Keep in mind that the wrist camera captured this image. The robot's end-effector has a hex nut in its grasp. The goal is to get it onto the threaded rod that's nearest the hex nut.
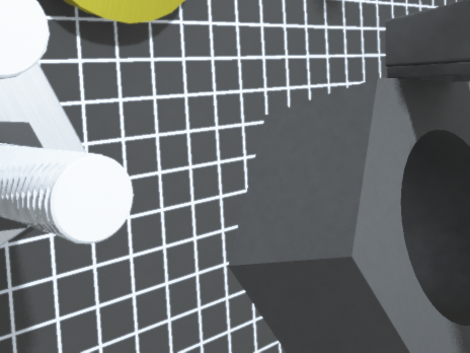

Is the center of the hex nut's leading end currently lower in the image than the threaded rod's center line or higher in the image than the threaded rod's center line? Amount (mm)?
2.8 mm higher
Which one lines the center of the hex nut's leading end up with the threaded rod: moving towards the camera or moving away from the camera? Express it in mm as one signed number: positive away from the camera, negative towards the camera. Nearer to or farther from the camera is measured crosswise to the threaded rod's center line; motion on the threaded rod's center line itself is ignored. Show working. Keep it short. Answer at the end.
Leading end at (337, 236), threaded rod at (94, 199)
Gap along the axis ≈ 86.3 mm
Pushed straight on, it lands at (80, 185)
Its miss has a component of 17.6 px towards the camera
Scale that way ≈ 3.56 px/mm
Offset = 17.6 / 3.56 = 4.9 mm
Final answer: +4.9
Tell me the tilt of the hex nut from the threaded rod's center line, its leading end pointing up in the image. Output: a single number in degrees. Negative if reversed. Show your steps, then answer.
Leading end at (337, 236)
20 mm back along its center line: (454, 223)
If it were straight, that would be at (457, 260)
The difference has a component of 35.0 px up in the image
At about 7.86 px/mm, that's 35.0 / 7.86 = 4.5 mm
Its back end leans asin(4.5 / 20) = 13° that way, so its leading end points down in the image
Final answer: -13
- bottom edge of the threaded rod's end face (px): (83, 241)
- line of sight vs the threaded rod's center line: 28°
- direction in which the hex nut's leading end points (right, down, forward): [-0.69, 0.23, 0.68]
